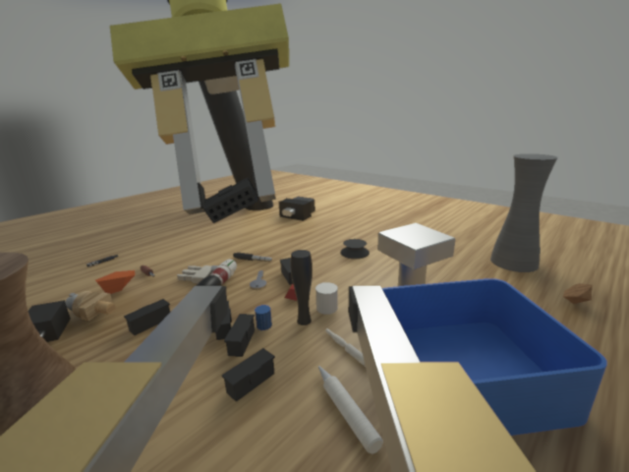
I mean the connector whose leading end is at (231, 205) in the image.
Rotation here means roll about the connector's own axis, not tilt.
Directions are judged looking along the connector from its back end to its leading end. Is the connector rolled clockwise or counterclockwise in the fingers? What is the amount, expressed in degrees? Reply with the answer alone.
clockwise, 17°
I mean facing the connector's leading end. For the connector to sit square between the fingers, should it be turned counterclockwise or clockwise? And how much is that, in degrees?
clockwise, 17°
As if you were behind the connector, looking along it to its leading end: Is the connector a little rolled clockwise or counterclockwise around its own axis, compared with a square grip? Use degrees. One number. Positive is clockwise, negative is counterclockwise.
+17
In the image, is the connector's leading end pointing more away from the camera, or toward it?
toward
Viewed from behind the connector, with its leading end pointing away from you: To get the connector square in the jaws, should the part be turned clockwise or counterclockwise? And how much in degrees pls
counterclockwise, 17°
